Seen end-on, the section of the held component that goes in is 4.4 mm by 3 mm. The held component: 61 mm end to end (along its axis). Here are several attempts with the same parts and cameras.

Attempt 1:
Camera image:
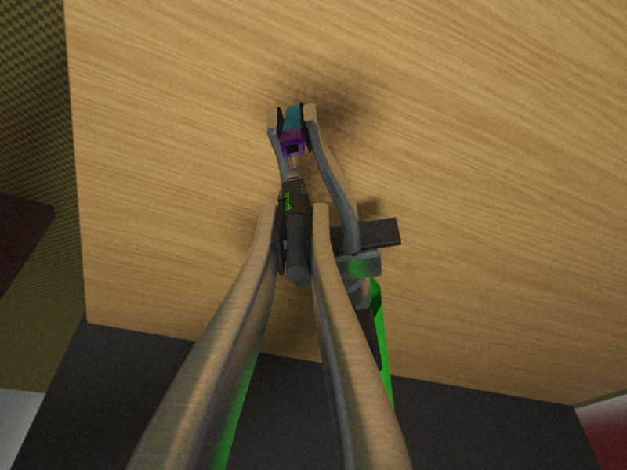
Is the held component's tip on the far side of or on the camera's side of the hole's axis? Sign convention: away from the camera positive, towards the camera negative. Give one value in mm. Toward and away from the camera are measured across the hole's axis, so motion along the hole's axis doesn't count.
3.2
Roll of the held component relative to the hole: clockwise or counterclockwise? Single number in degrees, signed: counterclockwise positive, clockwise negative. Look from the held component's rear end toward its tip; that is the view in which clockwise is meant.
-1
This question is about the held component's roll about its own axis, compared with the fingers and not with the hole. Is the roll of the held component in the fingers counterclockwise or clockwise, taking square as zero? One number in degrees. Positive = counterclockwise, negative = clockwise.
9
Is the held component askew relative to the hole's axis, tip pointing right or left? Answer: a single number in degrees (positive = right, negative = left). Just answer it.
-4
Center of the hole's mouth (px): (292, 148)

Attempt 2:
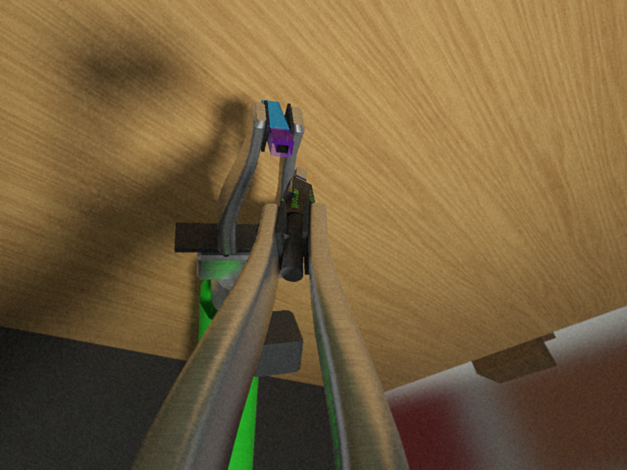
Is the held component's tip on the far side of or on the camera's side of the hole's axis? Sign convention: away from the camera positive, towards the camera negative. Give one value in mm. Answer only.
4.1
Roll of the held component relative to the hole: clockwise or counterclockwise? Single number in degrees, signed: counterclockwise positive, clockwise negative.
-17
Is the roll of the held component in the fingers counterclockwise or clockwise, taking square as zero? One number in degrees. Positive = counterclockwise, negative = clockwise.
-30
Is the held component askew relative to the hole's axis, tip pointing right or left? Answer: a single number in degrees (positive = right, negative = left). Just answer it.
12
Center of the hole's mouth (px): (282, 148)

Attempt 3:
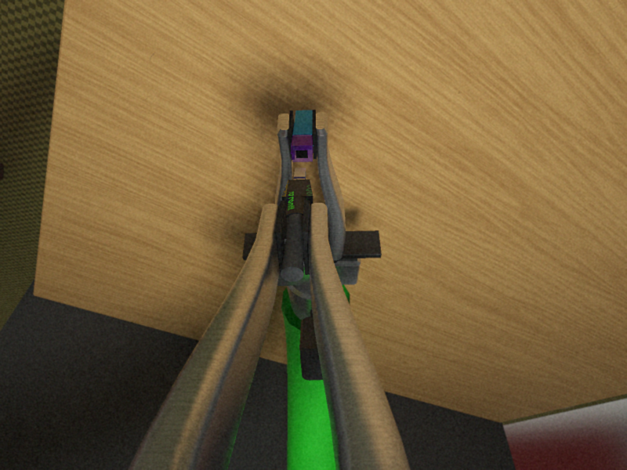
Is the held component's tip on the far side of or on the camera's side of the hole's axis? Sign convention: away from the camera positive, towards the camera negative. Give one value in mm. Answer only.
0.0
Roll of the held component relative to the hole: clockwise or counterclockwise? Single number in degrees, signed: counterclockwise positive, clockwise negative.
0
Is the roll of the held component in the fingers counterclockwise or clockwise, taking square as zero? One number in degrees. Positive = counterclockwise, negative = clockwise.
0
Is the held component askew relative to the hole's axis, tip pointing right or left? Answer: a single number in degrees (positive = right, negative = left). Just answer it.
0
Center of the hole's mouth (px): (301, 154)

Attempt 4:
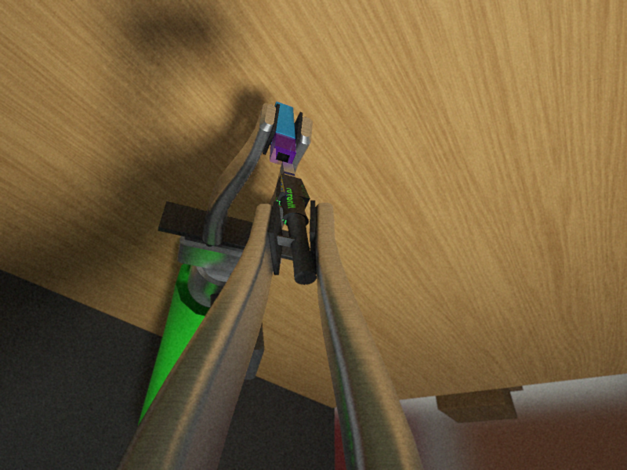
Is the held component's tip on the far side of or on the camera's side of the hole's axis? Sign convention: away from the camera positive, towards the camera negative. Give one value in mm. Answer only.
-0.3
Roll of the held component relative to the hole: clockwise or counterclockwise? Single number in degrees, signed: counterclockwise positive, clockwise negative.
0
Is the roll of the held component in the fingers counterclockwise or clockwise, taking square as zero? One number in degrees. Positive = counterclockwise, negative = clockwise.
-24
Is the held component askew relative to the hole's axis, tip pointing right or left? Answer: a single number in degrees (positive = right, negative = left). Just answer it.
-4
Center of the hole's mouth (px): (282, 157)

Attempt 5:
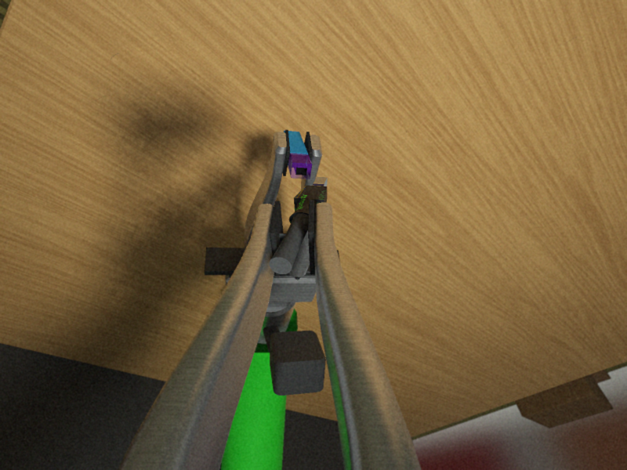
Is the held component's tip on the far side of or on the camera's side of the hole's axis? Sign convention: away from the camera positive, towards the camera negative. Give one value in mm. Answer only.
-3.6
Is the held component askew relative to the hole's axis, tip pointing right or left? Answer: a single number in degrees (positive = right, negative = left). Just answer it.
19
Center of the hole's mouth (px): (301, 171)

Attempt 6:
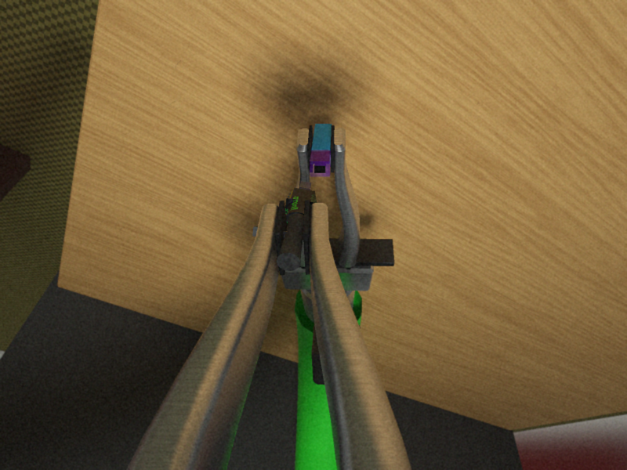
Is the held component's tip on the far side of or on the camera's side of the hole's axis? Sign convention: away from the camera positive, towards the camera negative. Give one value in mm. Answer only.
-1.6
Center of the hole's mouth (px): (319, 169)

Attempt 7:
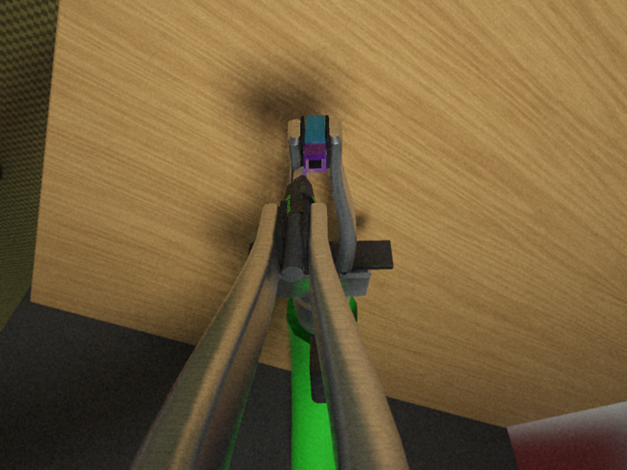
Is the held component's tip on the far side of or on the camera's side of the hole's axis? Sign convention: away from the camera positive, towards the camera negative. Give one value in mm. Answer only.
2.9
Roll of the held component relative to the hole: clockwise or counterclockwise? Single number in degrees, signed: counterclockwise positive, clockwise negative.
32
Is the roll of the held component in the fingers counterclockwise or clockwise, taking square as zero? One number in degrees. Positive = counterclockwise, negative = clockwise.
32
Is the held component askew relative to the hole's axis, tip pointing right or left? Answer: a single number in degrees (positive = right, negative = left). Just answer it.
0
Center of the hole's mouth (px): (315, 164)

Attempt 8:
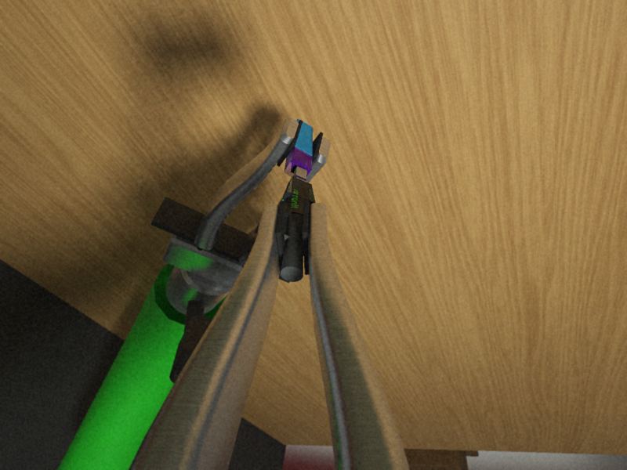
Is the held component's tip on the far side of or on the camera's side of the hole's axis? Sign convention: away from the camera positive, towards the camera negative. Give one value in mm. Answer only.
-2.0
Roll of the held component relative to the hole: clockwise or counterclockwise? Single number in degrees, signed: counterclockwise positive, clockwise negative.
5
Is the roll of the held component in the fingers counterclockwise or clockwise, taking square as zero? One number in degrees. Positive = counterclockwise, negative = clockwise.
-28
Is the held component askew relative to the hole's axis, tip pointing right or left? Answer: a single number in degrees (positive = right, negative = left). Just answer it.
0
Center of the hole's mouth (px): (297, 171)
